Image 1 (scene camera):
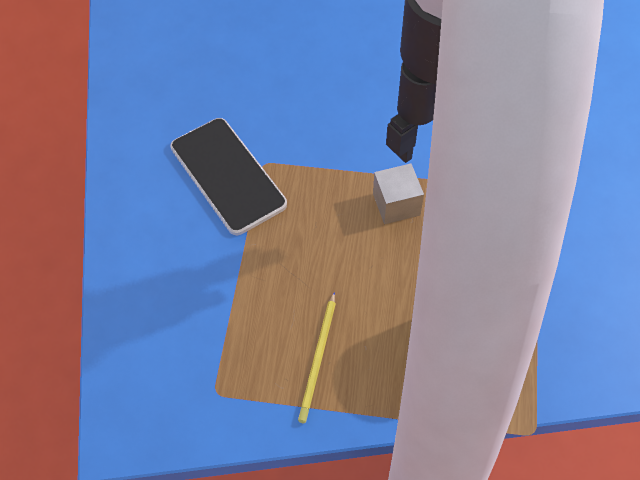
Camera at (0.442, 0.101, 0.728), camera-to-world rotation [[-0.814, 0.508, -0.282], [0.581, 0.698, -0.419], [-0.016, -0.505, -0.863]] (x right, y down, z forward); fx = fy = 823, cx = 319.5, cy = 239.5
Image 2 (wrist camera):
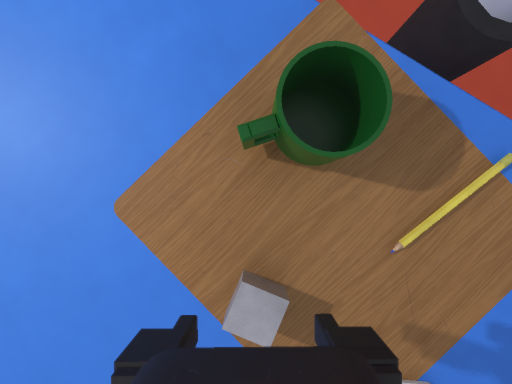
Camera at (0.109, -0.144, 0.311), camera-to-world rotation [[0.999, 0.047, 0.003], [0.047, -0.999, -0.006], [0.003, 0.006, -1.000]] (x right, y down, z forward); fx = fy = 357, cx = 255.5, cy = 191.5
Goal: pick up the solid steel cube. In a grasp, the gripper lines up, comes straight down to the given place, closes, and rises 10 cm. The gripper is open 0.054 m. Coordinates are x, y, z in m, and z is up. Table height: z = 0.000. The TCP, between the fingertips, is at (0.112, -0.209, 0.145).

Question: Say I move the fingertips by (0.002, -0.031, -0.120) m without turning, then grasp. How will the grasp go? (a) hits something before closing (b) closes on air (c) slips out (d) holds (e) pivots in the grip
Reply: d

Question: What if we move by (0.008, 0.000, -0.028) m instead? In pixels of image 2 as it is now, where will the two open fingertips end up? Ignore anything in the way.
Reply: (220, 309) and (319, 308)

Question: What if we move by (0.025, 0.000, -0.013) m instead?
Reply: (252, 320) and (360, 319)
